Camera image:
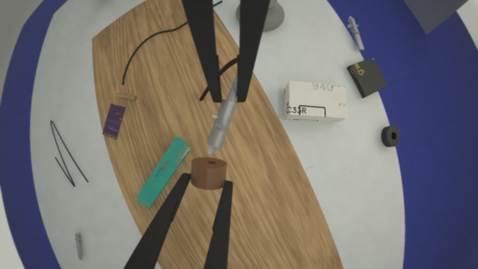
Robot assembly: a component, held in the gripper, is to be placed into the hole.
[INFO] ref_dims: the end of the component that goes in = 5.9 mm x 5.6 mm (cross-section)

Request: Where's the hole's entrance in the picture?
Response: (211, 162)
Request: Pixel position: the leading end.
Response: (211, 153)
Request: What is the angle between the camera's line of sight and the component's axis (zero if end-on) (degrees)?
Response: 85°
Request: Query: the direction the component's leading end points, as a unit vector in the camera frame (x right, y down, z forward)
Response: [-0.33, 0.94, -0.06]
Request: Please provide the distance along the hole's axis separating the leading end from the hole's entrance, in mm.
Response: 6.7 mm
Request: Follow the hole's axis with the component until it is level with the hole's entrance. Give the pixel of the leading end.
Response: (210, 163)
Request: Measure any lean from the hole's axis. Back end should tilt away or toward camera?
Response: toward
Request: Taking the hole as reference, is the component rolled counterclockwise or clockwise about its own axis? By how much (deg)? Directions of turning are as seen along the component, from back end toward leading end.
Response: Unclear from this view: somewhere between 19° clockwise and 36° counterclockwise. A closer look or another angle would help.
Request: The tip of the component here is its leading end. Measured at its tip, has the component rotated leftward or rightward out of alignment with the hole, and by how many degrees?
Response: Leftward, 15°
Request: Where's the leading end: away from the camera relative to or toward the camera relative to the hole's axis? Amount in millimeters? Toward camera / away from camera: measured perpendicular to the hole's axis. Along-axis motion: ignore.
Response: Hard to tell from this view: probably between 9.0 mm toward and 2.0 mm away. A closer look or another angle would help.
